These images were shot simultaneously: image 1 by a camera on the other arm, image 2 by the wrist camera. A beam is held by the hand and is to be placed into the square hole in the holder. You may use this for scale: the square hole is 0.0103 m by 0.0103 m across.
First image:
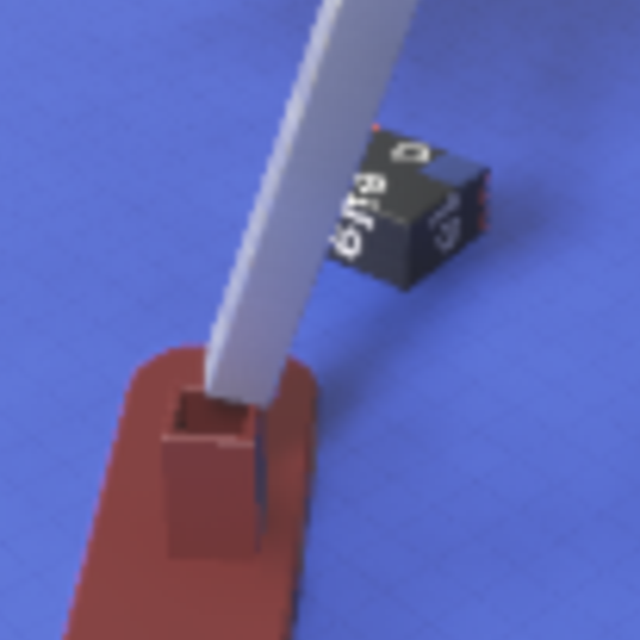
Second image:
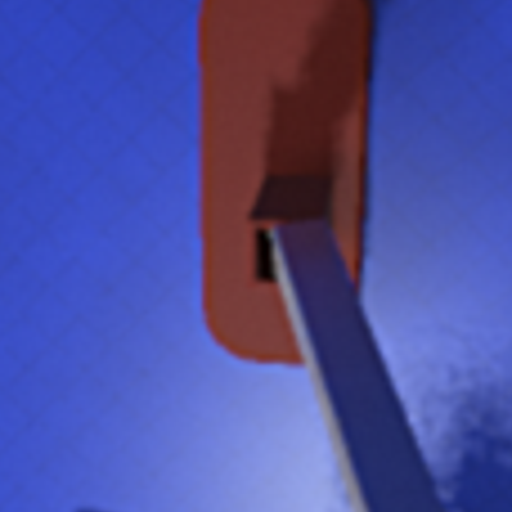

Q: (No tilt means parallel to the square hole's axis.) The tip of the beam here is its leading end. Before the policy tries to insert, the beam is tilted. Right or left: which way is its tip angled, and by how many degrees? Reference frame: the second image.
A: Left, 17 degrees

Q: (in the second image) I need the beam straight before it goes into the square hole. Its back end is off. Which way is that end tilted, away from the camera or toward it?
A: Away from the camera.

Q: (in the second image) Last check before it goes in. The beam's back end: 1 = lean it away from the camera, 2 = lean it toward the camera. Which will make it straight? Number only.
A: 2

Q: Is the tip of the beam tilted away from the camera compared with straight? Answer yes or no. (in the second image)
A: no

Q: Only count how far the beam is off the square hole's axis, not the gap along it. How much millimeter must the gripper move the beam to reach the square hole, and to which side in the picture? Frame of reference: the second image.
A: 2.5 mm to the left

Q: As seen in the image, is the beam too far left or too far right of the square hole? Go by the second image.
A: Too far right

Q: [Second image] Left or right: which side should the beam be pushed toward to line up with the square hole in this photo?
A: left

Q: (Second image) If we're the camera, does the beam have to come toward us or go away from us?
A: away from us

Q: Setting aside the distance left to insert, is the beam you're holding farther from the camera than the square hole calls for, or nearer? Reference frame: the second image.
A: Nearer
